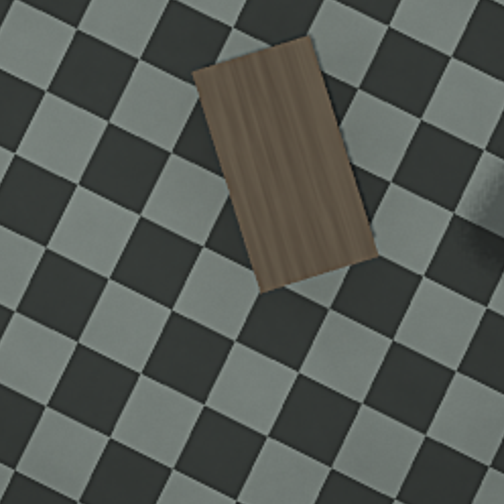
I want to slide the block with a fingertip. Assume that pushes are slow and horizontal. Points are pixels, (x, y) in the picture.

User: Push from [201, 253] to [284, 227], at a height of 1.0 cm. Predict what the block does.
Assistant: It slides, and turns counterclockwise by about 30° (seen from above).
